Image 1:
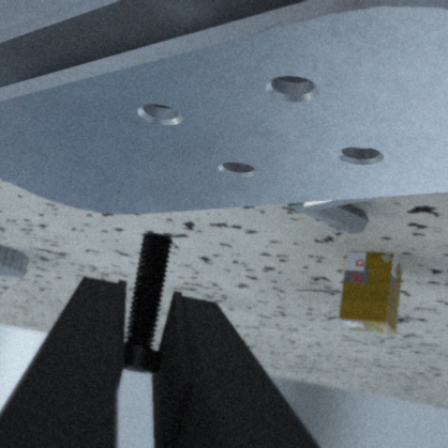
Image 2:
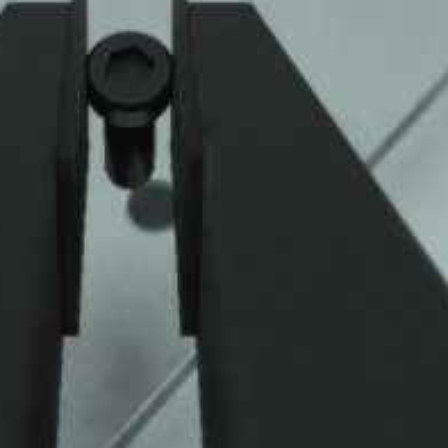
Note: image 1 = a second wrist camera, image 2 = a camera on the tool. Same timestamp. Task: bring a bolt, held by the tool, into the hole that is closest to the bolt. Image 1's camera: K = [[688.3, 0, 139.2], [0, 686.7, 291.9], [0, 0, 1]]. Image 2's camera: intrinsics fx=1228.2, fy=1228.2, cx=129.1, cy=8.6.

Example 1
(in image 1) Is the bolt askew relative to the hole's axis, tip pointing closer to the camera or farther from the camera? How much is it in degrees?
0 degrees
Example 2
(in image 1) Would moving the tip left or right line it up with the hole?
left
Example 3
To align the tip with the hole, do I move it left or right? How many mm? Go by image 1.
left, 3.3 mm
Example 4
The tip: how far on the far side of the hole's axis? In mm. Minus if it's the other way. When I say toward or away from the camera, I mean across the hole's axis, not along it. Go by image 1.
-4.9
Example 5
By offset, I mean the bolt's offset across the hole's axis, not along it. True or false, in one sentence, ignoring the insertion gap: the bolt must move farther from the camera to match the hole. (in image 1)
True, it must move farther from the camera.
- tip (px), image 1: (158, 236)
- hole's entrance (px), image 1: (160, 115)
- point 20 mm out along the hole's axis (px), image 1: (139, 225)
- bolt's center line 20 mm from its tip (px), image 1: (136, 360)
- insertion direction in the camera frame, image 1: [0.18, -0.97, 0.17]
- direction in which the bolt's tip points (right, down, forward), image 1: [0.18, -0.97, 0.17]
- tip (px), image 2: (129, 168)
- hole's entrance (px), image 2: (153, 201)
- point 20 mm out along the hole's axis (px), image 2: (157, 131)
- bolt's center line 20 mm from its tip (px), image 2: (129, 76)
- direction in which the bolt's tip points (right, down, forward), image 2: [0.00, 0.50, 0.87]
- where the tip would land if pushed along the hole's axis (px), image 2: (129, 244)
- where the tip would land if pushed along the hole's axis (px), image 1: (181, 106)
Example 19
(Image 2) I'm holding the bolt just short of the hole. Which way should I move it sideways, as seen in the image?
Right.
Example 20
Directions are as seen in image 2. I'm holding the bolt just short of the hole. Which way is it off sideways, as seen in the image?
Left.
